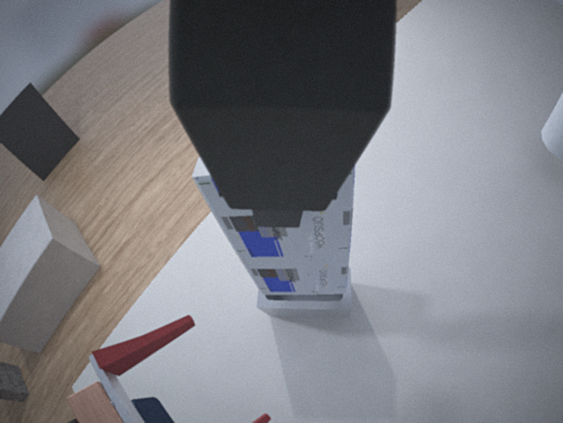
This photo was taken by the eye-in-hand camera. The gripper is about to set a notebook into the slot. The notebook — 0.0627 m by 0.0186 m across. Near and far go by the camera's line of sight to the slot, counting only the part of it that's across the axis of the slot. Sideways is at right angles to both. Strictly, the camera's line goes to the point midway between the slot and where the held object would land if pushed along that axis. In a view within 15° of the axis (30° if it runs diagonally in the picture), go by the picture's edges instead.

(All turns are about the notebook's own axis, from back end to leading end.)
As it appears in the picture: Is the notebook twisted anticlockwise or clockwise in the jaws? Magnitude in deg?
Clockwise, 1°
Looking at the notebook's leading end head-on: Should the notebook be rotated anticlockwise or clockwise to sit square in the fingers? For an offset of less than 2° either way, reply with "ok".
ok
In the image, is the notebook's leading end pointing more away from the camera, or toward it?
Away
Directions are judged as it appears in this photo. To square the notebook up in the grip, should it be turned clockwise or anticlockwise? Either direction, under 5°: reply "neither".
neither
